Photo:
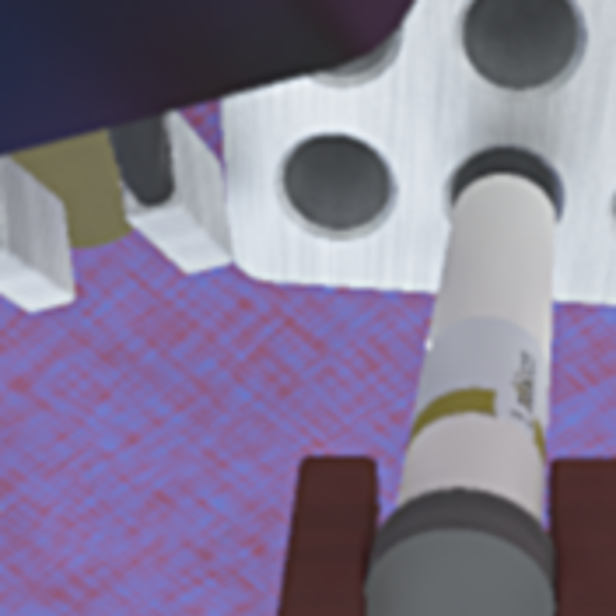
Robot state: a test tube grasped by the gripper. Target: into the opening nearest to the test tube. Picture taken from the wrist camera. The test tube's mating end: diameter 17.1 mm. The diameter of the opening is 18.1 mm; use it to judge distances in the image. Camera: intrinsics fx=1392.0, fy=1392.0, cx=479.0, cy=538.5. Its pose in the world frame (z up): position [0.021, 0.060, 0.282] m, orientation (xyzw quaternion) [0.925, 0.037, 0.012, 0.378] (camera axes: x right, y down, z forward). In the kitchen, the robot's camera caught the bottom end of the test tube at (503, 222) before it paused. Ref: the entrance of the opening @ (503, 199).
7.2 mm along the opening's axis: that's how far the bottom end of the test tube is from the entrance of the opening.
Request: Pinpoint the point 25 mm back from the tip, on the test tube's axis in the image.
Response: (495, 292)
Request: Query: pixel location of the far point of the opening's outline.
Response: (504, 246)
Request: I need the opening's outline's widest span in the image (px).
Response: 108
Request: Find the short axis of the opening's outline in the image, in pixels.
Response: 95
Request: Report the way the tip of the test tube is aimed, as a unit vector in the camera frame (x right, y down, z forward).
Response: [0.06, -0.60, 0.80]
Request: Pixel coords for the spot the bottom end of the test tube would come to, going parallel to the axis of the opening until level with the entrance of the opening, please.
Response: (503, 199)
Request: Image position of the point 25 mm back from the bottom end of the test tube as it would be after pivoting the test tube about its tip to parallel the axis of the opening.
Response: (504, 311)
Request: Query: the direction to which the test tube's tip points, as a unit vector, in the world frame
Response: [0.07, -0.12, -0.99]
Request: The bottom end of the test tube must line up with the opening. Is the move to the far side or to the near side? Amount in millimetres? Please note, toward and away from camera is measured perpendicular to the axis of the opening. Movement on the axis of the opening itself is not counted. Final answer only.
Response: 0.1 mm to the far side
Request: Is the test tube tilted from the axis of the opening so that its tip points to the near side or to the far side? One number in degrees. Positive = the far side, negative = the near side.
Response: 8
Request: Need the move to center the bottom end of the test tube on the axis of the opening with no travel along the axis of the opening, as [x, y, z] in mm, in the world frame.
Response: [0.1, -0.1, 0.0]
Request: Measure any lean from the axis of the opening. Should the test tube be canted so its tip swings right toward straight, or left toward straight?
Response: Left
